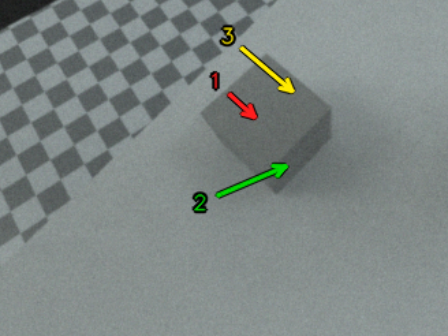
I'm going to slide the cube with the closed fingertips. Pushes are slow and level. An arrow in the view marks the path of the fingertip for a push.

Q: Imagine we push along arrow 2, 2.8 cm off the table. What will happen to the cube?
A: It slides, and turns counterclockwise by about 40° (seen from above).
